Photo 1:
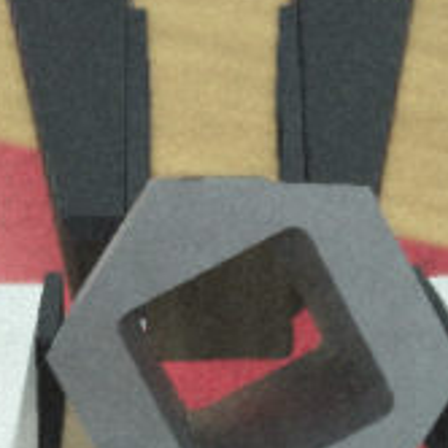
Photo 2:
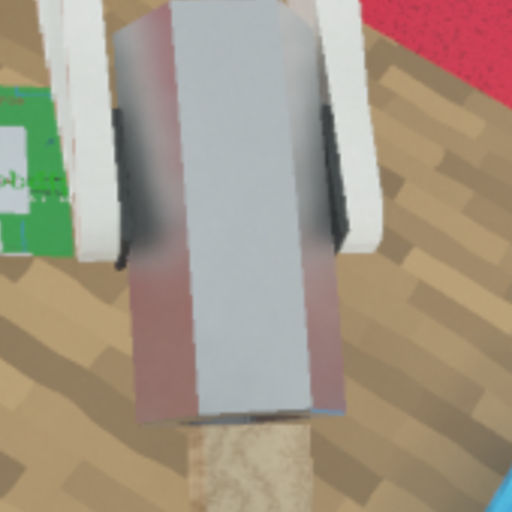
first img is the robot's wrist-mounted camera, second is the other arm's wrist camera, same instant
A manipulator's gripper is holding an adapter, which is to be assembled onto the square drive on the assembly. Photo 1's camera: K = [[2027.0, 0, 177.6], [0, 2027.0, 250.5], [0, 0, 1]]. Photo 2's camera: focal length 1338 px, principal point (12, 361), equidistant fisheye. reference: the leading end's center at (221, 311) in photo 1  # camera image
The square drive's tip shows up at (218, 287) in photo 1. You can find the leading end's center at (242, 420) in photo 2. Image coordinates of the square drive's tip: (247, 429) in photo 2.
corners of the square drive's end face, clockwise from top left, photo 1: (143, 214), (291, 211), (294, 359), (146, 361)
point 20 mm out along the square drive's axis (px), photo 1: (221, 305)
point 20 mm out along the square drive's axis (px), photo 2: (241, 263)
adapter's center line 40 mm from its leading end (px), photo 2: (219, 99)
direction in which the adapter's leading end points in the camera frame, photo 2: [0.04, 0.99, -0.11]
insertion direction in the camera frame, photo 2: [0.01, 0.99, -0.12]
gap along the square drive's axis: 1.2 mm
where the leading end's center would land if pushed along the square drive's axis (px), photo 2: (242, 430)
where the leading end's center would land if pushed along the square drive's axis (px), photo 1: (221, 309)
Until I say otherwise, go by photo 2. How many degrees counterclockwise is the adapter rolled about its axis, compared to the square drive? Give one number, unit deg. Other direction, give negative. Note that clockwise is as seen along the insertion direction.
27
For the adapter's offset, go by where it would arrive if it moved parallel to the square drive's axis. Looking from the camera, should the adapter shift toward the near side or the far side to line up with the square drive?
Near side
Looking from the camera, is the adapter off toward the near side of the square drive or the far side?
Far side
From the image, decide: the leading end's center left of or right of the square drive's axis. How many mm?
left, 0.5 mm
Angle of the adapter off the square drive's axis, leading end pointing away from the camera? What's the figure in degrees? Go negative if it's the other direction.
1
